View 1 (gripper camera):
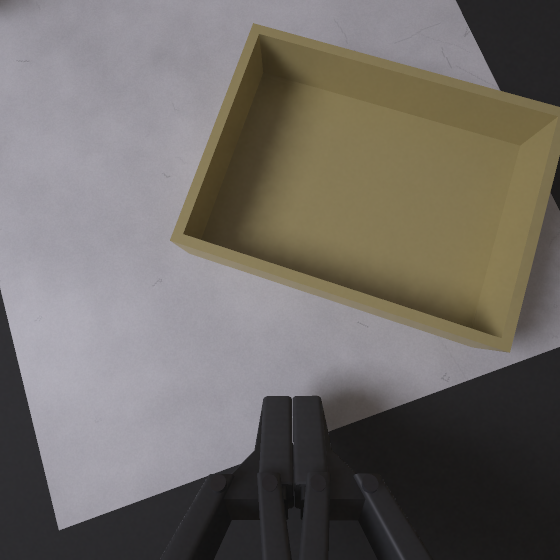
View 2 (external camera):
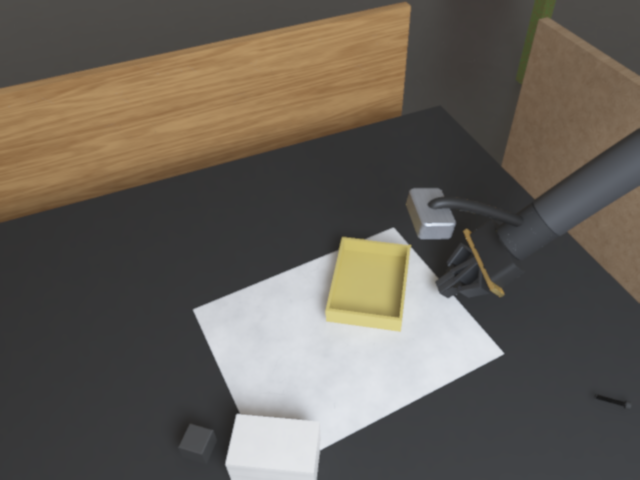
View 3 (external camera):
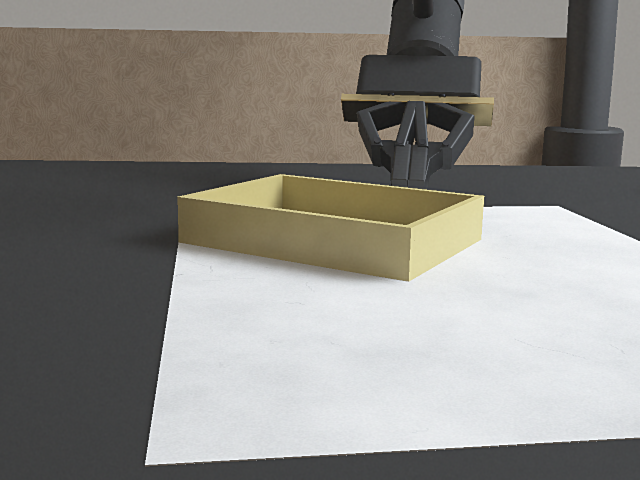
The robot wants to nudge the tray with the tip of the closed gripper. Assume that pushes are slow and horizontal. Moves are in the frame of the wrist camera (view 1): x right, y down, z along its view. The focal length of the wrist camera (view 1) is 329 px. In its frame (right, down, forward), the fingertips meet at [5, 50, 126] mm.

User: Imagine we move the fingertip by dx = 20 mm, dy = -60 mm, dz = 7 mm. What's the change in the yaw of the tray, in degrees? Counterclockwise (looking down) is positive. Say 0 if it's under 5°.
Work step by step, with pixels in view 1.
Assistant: The push goes from [292, 411] to [341, 255].
In view 1, it goes mostly up.
The center of mass is at [362, 192]. Projected to the push's height, it's at [365, 185].
The push's line passes through the center of mass.
Pushing up, through the center of mass, slides it with almost no turn.
Answer: 0

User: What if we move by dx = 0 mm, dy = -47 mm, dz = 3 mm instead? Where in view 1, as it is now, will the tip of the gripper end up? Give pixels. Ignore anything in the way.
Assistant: [292, 288]
